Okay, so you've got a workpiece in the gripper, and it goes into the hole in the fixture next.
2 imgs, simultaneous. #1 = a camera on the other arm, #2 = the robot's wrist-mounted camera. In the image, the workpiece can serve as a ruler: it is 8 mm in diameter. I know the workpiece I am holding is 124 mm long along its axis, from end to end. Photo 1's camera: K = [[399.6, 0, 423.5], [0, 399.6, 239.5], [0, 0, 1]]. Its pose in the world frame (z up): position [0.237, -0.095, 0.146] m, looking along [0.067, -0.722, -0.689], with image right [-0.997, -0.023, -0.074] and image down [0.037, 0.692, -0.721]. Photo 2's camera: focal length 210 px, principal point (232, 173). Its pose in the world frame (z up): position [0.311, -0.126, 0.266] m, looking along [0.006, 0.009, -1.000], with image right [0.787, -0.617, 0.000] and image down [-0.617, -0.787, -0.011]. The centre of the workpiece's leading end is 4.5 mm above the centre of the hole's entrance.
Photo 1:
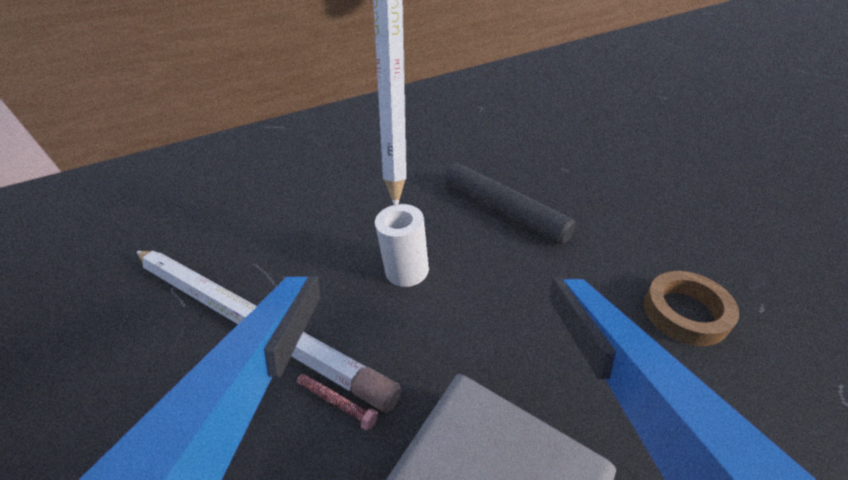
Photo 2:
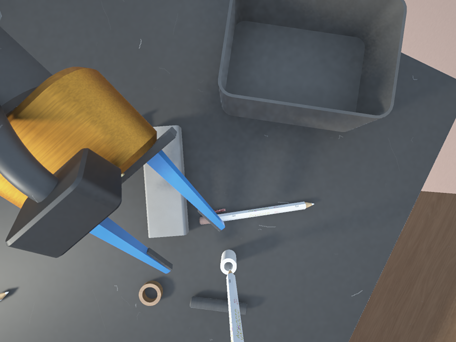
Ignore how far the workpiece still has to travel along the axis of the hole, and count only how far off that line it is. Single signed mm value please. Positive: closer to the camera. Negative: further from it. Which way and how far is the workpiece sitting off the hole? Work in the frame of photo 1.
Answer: -2

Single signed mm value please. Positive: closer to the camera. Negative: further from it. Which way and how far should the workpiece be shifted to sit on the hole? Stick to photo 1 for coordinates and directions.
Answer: 2

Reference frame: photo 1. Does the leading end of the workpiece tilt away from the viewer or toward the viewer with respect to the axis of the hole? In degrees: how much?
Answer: Toward, 12 degrees

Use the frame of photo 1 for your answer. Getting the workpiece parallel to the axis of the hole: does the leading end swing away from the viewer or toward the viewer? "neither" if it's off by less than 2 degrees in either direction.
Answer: Away

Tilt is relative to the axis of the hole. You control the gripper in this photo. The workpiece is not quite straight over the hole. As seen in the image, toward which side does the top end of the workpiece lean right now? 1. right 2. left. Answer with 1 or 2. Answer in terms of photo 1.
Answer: 1

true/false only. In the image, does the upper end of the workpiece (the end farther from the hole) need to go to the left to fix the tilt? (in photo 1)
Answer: true

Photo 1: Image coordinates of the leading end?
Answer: (395, 205)

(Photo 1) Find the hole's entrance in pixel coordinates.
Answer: (399, 219)

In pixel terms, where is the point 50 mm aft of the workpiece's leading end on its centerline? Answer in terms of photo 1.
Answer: (389, 29)

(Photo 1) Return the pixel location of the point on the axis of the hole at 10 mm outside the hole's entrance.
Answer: (395, 195)

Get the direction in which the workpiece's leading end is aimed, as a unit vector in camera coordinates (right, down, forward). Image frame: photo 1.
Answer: [0.00, 0.85, 0.52]

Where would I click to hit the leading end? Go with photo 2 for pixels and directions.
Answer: (229, 269)

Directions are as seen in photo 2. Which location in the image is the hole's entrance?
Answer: (228, 266)

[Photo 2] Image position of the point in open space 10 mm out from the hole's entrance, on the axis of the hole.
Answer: (228, 271)

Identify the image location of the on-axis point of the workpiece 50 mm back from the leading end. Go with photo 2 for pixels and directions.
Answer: (234, 314)

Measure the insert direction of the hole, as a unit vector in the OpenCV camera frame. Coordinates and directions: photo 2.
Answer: [0.00, 0.01, 1.00]

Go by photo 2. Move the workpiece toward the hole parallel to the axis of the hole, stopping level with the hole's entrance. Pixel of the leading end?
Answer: (230, 267)

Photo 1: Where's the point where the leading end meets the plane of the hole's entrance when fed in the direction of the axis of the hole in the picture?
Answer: (397, 216)
